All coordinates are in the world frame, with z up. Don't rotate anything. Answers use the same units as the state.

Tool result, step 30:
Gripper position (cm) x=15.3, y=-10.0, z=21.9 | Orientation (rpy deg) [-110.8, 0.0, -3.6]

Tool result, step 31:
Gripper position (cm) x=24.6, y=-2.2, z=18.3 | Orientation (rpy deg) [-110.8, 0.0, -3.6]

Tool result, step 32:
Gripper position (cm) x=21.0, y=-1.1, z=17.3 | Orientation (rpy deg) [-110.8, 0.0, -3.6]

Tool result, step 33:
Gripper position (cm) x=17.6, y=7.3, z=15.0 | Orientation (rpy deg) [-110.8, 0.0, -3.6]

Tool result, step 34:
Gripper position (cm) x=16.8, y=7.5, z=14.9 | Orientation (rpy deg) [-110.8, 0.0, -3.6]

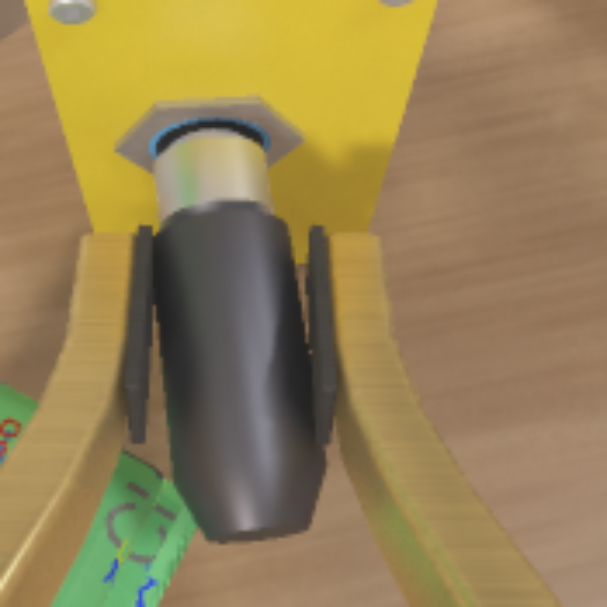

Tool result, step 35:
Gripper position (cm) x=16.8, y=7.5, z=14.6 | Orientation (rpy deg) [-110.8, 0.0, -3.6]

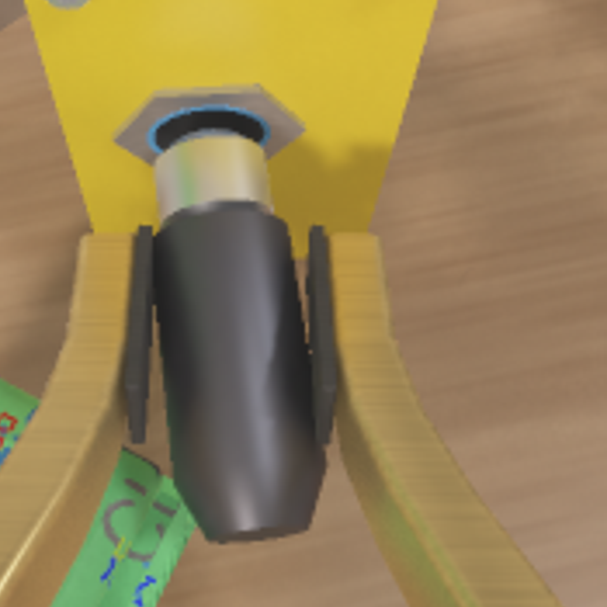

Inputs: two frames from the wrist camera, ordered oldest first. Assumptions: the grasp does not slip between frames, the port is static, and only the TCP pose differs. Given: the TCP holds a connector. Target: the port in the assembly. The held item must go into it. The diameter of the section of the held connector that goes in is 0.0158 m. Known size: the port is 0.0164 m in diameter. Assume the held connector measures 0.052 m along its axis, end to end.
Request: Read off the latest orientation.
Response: [-110.8, 0.0, -3.6]

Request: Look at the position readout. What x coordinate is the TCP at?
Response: 16.8

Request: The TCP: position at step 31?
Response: x=24.6, y=-2.2, z=18.3

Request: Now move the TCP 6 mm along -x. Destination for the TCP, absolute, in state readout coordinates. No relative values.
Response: x=16.2, y=7.5, z=14.6
